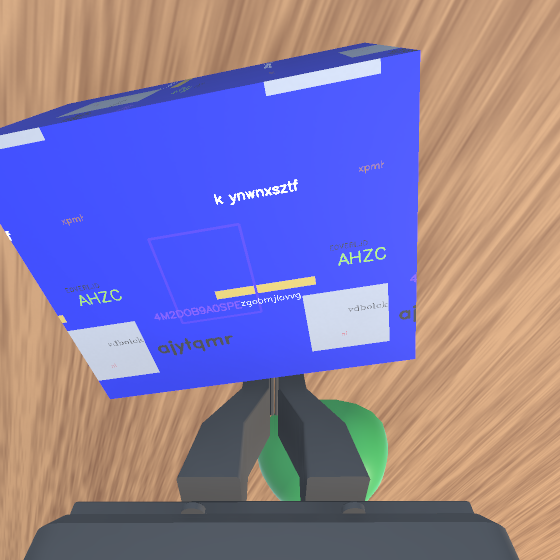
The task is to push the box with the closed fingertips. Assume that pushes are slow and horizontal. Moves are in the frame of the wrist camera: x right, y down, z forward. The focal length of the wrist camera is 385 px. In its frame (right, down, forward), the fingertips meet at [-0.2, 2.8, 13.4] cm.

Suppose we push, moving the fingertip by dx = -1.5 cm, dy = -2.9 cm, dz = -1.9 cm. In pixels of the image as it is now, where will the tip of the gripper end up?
[223, 275]

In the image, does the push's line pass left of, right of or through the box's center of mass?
Left of it

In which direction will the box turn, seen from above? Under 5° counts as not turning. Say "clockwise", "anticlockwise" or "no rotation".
clockwise

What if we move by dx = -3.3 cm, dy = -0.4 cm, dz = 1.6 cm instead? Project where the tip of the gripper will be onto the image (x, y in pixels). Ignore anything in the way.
[190, 341]

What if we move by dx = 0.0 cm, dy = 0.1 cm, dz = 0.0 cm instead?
[274, 362]
